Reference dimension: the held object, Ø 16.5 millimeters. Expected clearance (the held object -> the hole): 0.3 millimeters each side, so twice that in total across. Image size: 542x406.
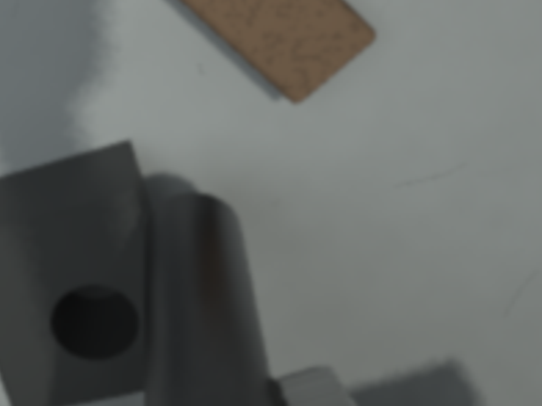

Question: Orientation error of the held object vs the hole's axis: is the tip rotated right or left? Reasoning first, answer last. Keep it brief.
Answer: Tip at [192, 235]
50 mm back along its center line: [205, 377]
If it were straight, that would be at [218, 379]
The difference has a component of 12.4 px left
At about 7.72 px/mm, that's 12.4 / 7.72 = 1.6 mm
Its back end leans asin(1.6 / 50) = 2° that way, so its tip points right
Answer: Right
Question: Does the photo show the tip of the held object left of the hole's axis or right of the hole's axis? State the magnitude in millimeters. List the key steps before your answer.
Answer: Tip at [192, 235], hole at [94, 323]
Gap along the axis ≈ 8.7 mm
Pushed straight in, it lands at [188, 216]
Its miss has a component of 101.7 px right
Scale that way ≈ 5.49 px/mm
Offset = 101.7 / 5.49 = 18.5 mm
Answer: Right, 18.5 mm
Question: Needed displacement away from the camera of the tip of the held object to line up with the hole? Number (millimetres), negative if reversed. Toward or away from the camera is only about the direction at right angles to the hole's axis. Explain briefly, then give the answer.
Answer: Tip at [192, 235], hole at [94, 323]
Gap along the axis ≈ 8.7 mm
Pushed straight in, it lands at [188, 216]
Its miss has a component of 100.7 px toward the camera
Scale that way ≈ 4.69 px/mm
Offset = 100.7 / 4.69 = 21.5 mm
Answer: 21.5
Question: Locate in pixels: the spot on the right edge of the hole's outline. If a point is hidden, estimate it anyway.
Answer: [139, 321]
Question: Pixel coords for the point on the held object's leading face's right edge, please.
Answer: [242, 232]
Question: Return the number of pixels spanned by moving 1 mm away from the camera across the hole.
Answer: 4.5
